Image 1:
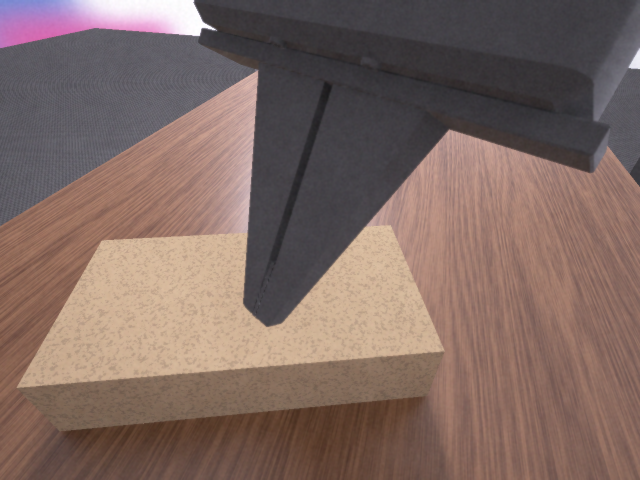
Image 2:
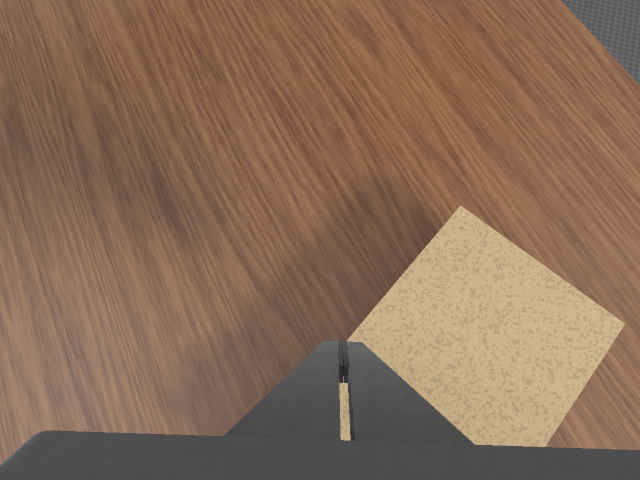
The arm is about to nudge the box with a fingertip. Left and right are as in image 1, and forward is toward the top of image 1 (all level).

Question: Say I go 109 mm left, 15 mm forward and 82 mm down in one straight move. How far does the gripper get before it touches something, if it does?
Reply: About 46 mm
